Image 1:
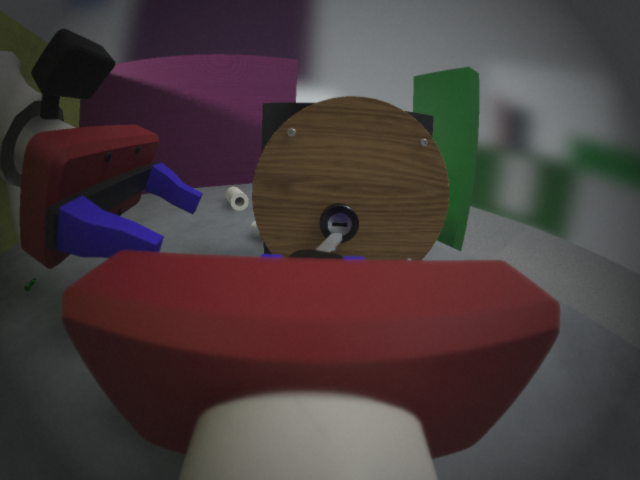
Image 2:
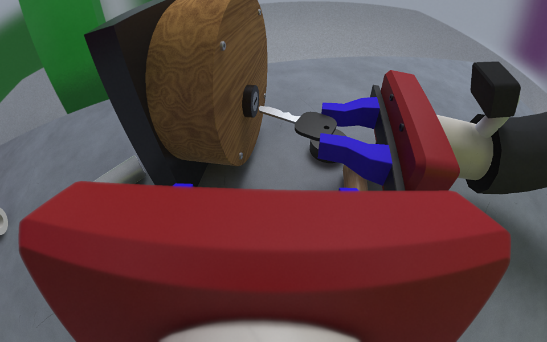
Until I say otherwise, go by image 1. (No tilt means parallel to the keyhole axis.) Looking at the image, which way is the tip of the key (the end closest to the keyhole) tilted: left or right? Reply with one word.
right
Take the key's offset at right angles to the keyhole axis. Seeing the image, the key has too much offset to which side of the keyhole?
The left
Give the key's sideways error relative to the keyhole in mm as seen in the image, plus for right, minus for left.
-1.8 mm
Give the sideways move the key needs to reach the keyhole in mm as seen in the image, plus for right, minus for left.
+1.8 mm
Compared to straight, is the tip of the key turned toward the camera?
No
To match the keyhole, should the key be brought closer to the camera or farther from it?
Closer
